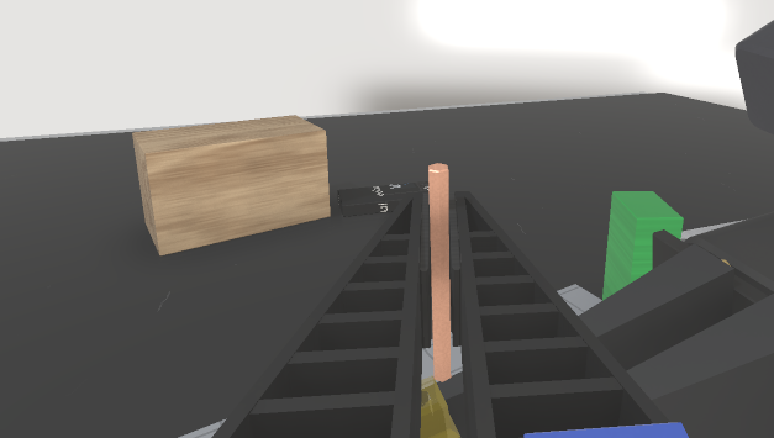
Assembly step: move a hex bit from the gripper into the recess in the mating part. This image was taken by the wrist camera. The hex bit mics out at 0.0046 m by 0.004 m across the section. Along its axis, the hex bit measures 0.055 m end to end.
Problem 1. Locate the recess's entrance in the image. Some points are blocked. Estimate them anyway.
(419, 398)
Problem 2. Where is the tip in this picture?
(442, 375)
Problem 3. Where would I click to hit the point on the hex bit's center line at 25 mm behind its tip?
(440, 290)
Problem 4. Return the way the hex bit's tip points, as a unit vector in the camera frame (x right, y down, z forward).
[-0.02, 0.93, 0.37]
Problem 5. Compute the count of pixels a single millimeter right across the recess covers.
4.4
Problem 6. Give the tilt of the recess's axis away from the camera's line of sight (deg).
48
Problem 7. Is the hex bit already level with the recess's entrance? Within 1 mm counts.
yes
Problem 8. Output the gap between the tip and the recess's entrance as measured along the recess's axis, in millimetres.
0.4
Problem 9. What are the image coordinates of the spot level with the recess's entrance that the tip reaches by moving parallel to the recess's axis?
(442, 377)
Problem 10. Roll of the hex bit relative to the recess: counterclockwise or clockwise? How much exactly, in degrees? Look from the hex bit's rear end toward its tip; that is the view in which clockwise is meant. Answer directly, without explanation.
16° clockwise
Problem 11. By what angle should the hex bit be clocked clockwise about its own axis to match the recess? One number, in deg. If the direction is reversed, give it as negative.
-16
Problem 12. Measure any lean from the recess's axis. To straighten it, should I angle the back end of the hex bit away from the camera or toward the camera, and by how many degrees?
Away from the camera, 5 degrees
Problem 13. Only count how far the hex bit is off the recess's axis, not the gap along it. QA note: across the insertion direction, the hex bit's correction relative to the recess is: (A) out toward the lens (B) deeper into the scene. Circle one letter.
A
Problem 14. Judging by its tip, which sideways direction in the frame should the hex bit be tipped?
Right
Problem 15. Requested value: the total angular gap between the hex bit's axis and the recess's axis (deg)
8
